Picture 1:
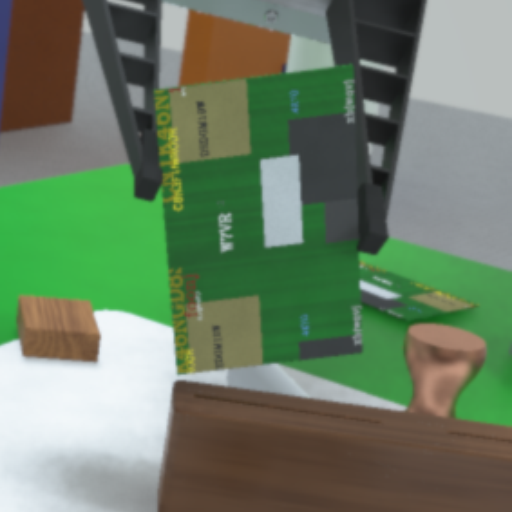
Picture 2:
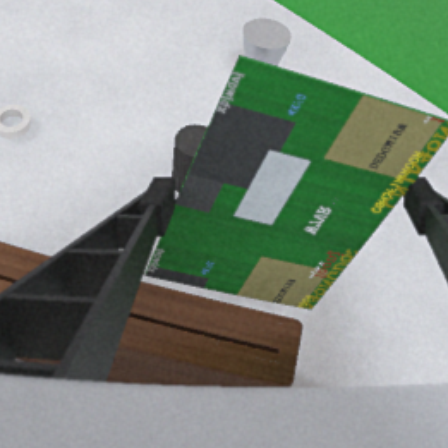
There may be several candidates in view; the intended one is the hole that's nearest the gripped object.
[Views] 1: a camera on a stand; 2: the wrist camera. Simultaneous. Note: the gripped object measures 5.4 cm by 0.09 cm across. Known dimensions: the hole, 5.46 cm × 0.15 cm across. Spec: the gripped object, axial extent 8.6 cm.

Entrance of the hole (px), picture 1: (286, 408)
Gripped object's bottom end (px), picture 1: (269, 363)
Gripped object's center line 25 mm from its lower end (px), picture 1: (264, 284)
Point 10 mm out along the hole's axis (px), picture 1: (291, 377)
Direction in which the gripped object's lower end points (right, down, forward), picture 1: [0.13, 0.94, 0.31]
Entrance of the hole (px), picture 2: (196, 331)
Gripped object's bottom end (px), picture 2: (230, 293)
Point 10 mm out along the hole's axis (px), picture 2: (198, 316)
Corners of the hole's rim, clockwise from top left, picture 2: (117, 308), (277, 348), (276, 352), (116, 312)
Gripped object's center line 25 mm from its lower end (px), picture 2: (258, 248)
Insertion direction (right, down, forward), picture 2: [-0.16, 0.67, 0.72]
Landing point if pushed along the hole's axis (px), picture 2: (225, 318)
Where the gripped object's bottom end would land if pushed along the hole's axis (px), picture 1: (260, 414)

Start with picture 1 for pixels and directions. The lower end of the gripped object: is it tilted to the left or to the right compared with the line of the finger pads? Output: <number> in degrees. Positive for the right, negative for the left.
21

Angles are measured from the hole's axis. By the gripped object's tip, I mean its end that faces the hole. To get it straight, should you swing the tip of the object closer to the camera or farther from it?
closer

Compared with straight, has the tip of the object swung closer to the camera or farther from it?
farther

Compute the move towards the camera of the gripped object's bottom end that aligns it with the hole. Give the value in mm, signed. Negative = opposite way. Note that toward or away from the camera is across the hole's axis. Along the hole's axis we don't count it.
-8

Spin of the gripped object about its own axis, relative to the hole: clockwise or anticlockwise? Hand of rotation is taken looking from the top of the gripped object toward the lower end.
Anticlockwise

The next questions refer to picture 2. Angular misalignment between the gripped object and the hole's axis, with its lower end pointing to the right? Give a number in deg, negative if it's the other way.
-12

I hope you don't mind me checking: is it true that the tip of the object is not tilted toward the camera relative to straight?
No

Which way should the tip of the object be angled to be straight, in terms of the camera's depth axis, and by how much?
Away from the camera, 4°
